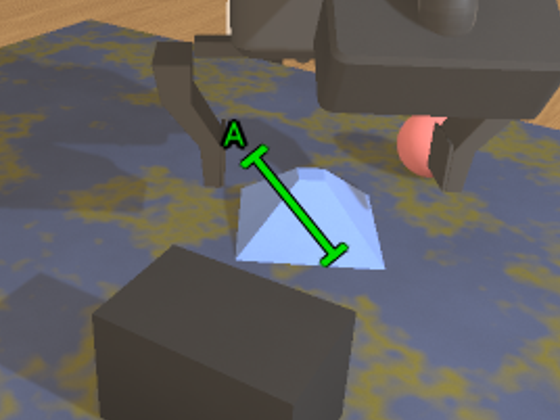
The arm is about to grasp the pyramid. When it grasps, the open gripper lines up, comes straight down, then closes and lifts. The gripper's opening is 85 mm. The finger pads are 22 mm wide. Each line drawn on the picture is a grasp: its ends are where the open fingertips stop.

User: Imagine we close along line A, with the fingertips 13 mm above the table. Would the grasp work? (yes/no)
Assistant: no
